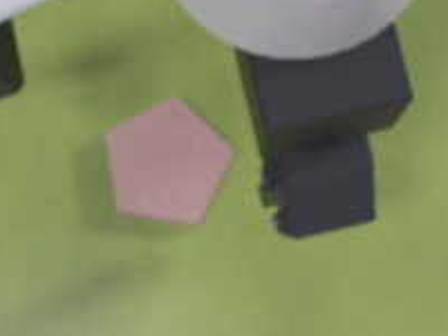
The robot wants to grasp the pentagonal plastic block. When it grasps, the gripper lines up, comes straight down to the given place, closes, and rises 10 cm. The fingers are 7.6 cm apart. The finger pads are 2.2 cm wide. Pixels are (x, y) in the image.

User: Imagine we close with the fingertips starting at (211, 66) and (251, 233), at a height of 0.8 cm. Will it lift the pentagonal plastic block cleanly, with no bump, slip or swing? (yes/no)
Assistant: no
